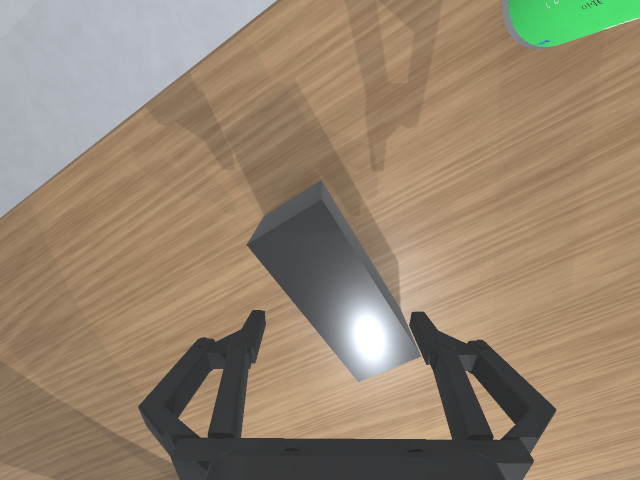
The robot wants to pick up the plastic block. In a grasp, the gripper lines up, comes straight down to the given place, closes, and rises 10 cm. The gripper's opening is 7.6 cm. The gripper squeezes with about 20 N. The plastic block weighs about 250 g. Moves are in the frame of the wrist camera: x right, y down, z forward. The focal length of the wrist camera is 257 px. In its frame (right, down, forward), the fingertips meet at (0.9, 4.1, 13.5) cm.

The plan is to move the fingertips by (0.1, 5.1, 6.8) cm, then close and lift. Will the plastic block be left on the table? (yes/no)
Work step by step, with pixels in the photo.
Open fingertips: (285, 356) and (381, 356)
Their height above the table: 2.3 cm
Way in: clear.
The fingers overlap it by 2.4 cm from their tips.
They only catch its edge, so the first finger pushes it aside.
Answer: yes

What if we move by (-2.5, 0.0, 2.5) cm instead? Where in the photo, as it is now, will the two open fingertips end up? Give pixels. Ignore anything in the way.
(233, 304) and (355, 305)

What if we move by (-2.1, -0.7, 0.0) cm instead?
(224, 304) and (369, 306)

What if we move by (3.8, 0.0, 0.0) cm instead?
(337, 317) and (481, 318)

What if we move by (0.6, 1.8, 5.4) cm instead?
(289, 319) and (392, 320)
